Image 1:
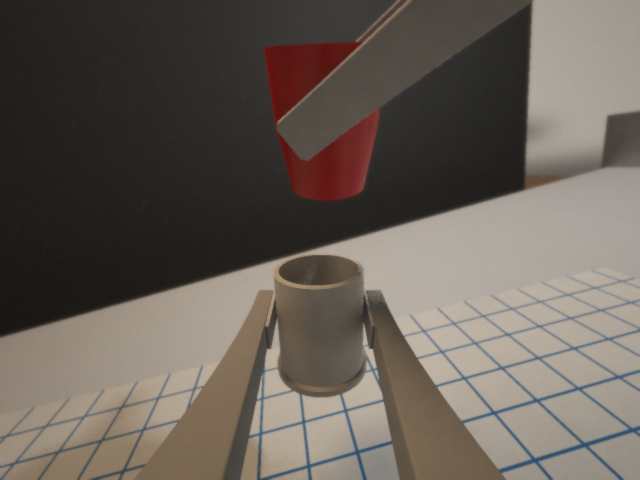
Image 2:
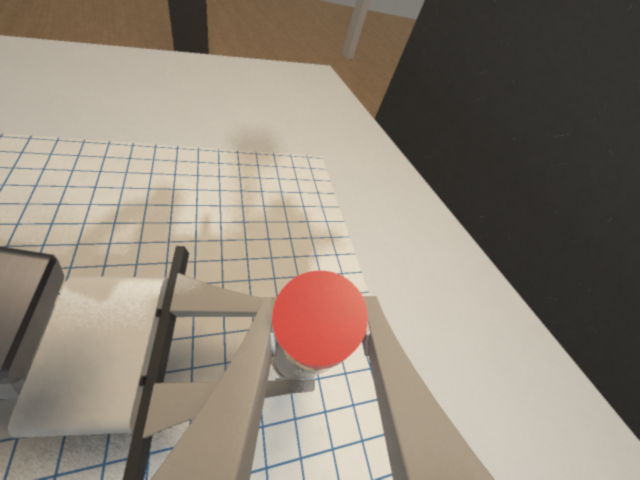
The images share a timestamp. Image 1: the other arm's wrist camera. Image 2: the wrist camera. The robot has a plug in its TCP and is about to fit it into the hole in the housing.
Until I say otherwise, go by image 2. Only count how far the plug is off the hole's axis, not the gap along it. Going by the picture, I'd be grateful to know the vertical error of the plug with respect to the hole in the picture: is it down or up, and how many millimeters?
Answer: Down, 4.4 mm

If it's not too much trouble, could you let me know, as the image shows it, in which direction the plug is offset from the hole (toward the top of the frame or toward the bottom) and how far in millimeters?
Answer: Toward the bottom of the frame, 4.4 mm

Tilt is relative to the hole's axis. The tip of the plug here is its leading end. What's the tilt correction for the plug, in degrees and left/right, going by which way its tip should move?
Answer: 16° left

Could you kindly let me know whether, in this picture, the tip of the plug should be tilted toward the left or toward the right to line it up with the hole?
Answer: The tip should be tilted toward the left.
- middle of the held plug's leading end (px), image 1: (327, 185)
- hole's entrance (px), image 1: (318, 268)
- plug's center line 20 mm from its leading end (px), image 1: (326, 120)
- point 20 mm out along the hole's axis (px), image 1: (316, 216)
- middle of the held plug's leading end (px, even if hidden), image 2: (320, 337)
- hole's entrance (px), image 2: (313, 340)
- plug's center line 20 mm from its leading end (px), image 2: (320, 327)
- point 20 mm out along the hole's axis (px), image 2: (323, 333)
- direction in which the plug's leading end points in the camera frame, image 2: [0.00, 0.49, 0.87]
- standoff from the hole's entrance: 31.3 mm
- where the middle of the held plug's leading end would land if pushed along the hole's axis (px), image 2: (304, 348)
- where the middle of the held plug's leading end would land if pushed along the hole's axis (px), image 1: (330, 273)

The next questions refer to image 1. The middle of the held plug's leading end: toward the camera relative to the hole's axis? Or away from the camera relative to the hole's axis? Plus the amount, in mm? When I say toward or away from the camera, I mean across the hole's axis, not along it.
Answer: 5.1 mm toward

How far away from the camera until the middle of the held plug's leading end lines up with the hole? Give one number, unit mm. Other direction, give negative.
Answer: 5.1

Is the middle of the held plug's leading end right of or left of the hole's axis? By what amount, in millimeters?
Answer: 4.2 mm right
